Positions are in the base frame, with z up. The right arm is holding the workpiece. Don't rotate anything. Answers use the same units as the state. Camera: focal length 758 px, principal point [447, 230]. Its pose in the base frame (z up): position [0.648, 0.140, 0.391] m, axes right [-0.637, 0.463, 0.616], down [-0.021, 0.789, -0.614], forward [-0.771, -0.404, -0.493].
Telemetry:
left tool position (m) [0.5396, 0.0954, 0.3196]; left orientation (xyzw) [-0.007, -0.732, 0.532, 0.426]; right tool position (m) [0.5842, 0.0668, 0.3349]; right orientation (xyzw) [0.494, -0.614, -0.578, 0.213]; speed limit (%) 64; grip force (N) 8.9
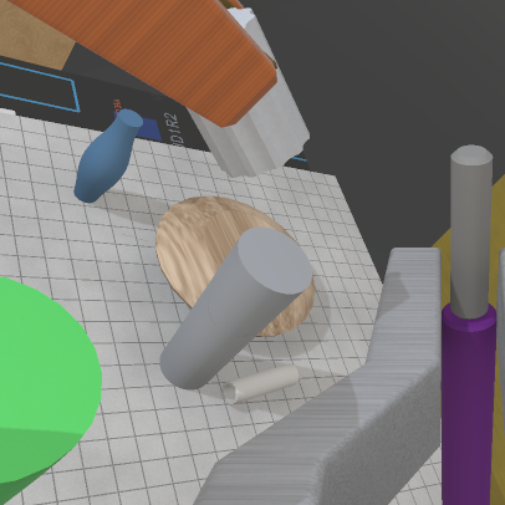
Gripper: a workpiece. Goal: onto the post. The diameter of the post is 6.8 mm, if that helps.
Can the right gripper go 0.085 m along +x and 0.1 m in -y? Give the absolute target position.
[0.6692, -0.0332, 0.3349]

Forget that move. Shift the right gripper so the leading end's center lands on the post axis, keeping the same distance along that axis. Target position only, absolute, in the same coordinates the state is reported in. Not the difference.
[0.5590, 0.0753, 0.3532]
